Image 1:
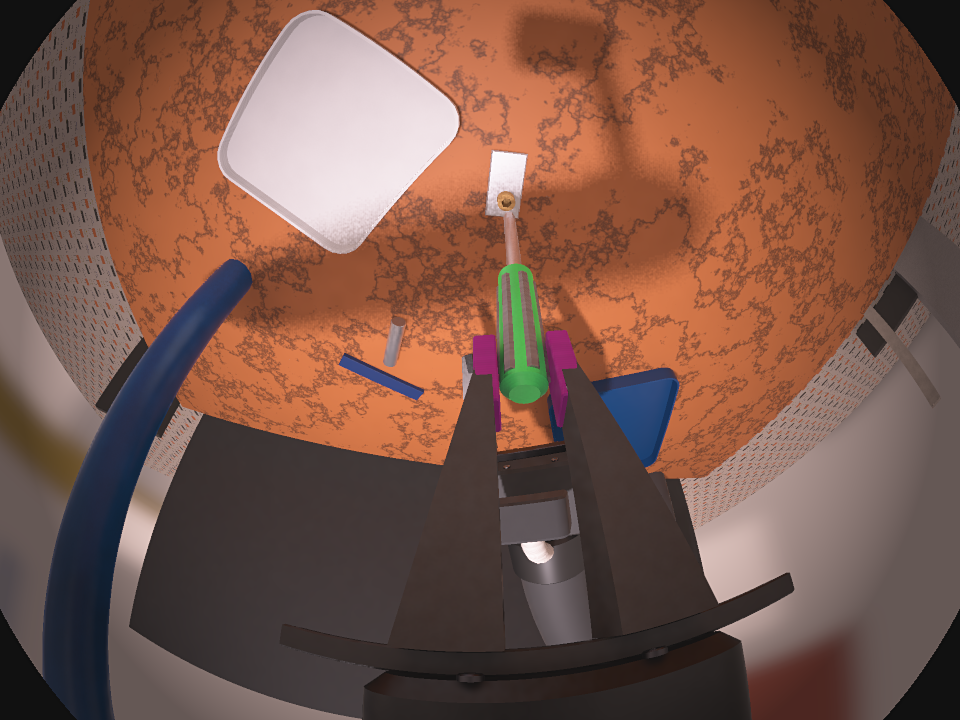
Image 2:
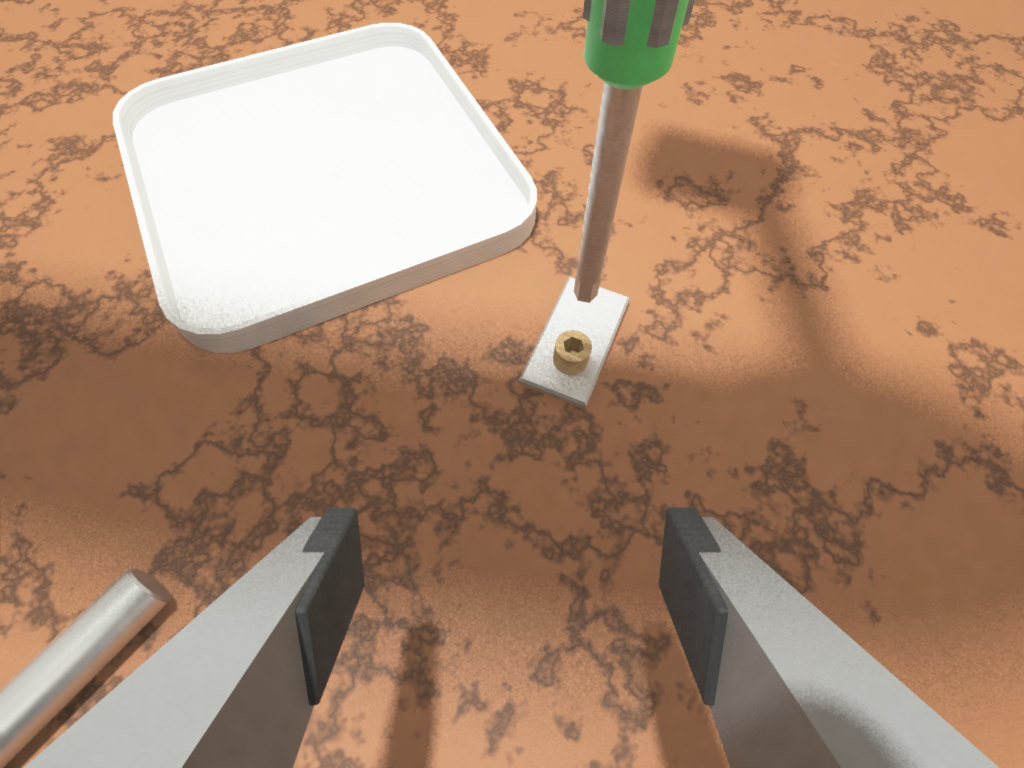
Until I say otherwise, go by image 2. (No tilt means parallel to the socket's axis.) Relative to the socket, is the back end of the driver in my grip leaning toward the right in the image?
No
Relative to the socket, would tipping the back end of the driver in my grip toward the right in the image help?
Yes
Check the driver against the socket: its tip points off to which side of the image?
Right
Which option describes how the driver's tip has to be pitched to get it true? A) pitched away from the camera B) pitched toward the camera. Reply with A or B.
B
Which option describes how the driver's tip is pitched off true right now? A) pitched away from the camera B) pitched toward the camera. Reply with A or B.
A
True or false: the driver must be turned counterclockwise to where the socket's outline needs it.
False
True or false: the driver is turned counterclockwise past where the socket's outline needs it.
True
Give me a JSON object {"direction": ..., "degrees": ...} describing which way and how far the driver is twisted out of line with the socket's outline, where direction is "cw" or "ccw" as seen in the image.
{"direction": "ccw", "degrees": 9}
